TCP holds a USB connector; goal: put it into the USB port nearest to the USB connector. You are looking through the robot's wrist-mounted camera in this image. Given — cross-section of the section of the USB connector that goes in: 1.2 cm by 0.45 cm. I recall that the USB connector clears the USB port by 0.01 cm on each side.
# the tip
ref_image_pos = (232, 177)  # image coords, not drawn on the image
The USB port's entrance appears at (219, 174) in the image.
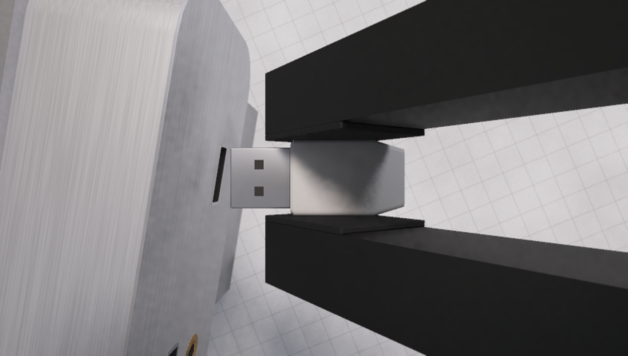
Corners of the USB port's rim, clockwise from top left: (221, 146), (226, 148), (218, 201), (212, 202)
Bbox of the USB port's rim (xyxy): [212, 146, 226, 202]
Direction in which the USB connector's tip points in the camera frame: [-1.00, 0.00, 0.02]
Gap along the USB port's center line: 4.9 mm
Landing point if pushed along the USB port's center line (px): (208, 174)
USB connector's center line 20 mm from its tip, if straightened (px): (330, 194)
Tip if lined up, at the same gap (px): (241, 178)

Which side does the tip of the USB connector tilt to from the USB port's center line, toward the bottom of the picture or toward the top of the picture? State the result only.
Down

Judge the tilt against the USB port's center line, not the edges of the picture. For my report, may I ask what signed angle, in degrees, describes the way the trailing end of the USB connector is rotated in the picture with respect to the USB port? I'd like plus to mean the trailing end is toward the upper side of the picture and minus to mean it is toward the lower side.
+9.3°

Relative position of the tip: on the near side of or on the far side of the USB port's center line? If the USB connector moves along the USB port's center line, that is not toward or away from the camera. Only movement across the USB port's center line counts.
Near side

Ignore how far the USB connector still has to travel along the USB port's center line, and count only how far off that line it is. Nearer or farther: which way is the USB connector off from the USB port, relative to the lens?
Nearer

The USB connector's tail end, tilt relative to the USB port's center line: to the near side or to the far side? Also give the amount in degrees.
1.3 degrees to the far side

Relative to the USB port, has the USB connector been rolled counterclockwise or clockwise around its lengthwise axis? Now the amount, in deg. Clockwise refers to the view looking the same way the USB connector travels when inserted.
0.0 degrees
